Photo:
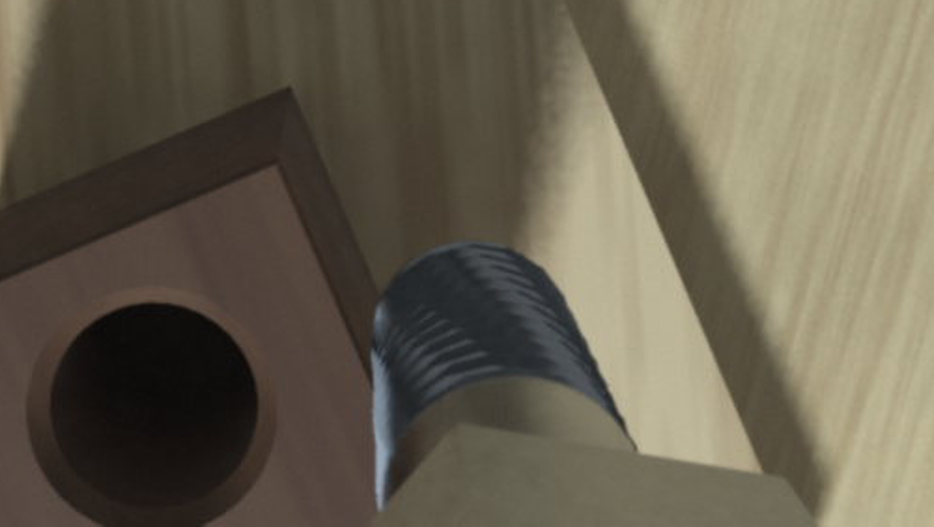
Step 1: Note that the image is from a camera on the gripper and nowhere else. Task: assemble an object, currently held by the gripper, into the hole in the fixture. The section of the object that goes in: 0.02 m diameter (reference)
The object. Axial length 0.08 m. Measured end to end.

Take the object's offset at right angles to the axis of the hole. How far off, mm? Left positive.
-31.4 mm

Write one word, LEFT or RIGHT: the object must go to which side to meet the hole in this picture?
LEFT

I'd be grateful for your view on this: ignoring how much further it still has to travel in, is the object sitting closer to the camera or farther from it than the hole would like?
closer

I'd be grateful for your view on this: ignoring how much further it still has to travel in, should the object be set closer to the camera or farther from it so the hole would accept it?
farther

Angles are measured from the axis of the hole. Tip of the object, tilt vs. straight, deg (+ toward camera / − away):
4°

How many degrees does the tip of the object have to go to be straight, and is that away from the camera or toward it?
4°, away from the camera

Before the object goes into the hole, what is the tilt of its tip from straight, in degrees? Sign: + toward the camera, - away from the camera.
+4°
